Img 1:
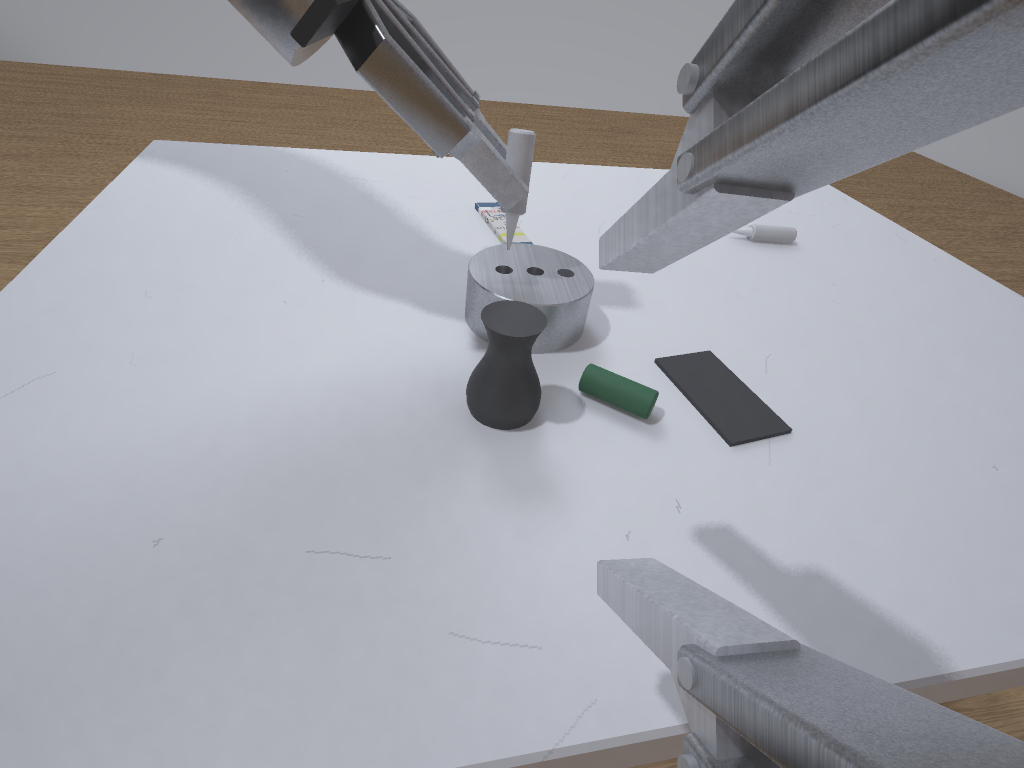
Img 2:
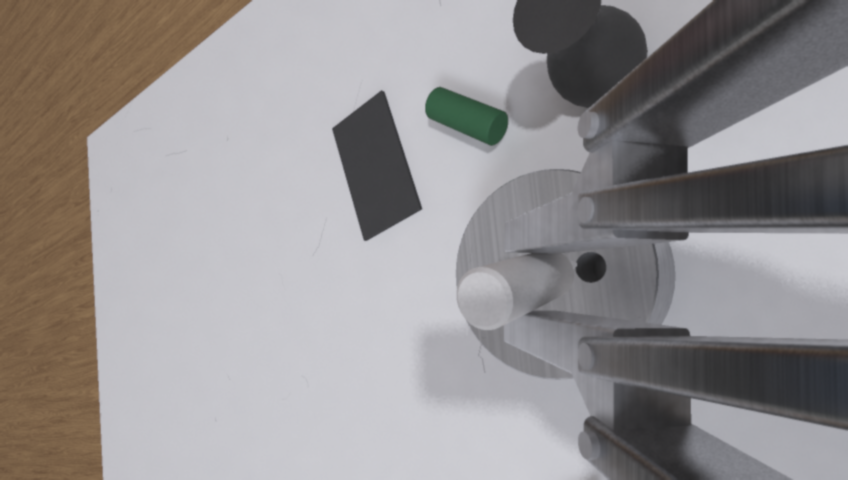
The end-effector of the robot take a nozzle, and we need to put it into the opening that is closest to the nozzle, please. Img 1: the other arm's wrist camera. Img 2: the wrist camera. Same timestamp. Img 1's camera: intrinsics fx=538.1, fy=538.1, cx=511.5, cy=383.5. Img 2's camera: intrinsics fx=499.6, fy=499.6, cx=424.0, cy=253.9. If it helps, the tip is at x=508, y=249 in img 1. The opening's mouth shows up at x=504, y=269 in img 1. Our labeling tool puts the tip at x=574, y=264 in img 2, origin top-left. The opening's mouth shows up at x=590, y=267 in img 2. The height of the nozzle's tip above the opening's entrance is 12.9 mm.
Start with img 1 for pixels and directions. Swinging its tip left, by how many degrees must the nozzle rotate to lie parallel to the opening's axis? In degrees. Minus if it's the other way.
0

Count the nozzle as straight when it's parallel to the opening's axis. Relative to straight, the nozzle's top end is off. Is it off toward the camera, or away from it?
away

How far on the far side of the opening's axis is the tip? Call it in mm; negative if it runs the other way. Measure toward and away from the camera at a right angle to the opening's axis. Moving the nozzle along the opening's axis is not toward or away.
-0.5
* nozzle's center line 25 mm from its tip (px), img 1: x=513, y=204
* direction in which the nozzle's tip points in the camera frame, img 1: [-0.12, 0.86, 0.50]
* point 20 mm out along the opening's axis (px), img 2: x=570, y=265
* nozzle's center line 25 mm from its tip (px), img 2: x=544, y=275
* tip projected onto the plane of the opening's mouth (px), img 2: x=587, y=265
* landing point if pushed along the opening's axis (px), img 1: x=505, y=270

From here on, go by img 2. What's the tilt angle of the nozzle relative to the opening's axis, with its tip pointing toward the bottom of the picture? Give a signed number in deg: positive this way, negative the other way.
-9

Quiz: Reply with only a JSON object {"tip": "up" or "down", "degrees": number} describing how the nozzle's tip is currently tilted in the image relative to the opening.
{"tip": "up", "degrees": 9}
